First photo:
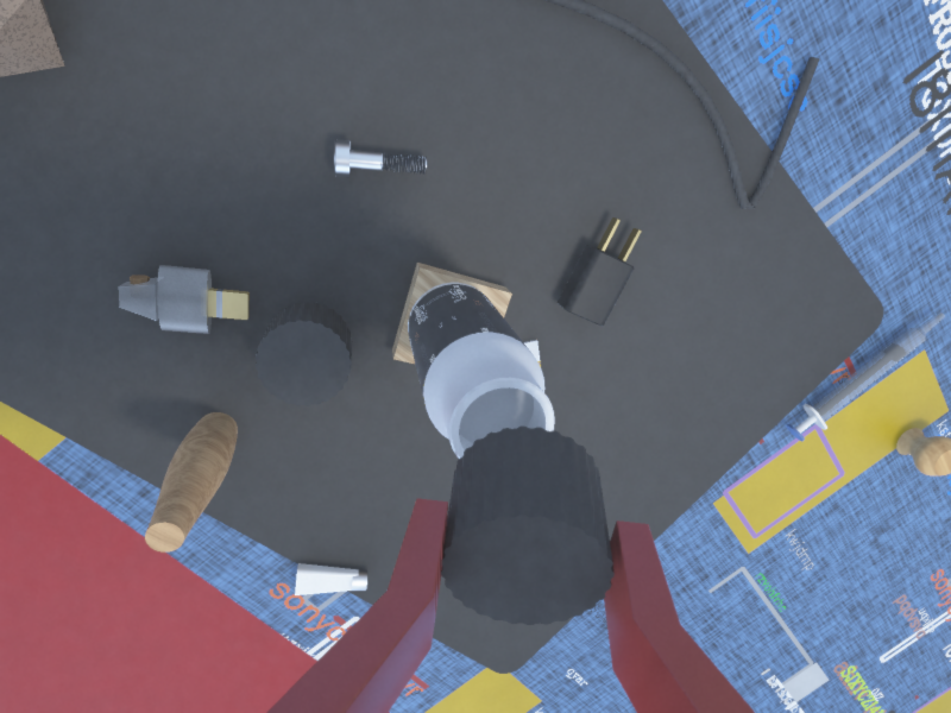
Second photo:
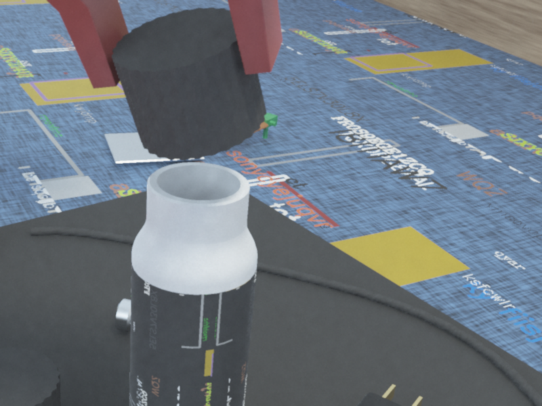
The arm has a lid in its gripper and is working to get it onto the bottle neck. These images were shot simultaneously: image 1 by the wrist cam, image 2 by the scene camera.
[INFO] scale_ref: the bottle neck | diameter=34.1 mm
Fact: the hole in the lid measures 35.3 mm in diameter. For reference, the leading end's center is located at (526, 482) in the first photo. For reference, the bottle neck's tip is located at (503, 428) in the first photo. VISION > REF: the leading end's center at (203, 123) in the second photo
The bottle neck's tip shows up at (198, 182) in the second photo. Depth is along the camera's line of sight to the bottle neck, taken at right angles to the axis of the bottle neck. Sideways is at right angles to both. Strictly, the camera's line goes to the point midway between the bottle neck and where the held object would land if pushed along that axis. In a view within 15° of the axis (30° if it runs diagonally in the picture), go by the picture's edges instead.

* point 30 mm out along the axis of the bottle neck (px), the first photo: (529, 481)
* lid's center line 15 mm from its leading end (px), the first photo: (526, 524)
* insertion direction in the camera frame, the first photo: [-0.19, -0.35, 0.92]
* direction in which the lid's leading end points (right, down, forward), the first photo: [0.07, -0.54, 0.84]
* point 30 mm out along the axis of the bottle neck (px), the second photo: (203, 96)
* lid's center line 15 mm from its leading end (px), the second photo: (191, 81)
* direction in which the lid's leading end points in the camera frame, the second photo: [0.20, 0.79, 0.58]
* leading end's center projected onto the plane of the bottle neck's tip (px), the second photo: (199, 188)
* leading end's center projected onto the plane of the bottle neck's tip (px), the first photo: (506, 442)
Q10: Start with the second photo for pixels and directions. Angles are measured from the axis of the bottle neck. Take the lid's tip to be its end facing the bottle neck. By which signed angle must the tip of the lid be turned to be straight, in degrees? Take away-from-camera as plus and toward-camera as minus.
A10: -10°
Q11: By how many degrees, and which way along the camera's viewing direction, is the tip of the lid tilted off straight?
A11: 10° away from the camera
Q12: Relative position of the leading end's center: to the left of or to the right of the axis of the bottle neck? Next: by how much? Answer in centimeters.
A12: 0.04 cm right
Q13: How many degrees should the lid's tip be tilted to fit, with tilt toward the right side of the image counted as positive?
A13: -17°
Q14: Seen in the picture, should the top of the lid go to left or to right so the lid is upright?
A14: right
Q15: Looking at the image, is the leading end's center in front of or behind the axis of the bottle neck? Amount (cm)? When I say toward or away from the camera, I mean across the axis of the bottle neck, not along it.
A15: 0.53 cm in front
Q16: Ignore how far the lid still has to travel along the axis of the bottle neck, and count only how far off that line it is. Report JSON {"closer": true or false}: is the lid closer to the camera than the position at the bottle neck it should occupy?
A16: {"closer": true}
